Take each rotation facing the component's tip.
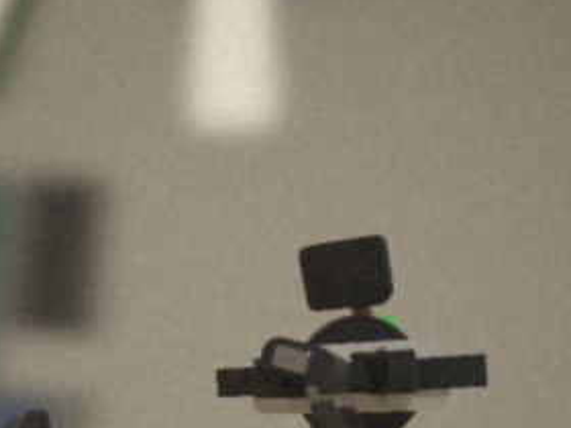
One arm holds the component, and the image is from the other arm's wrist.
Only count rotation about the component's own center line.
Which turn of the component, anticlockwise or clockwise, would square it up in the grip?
Anticlockwise
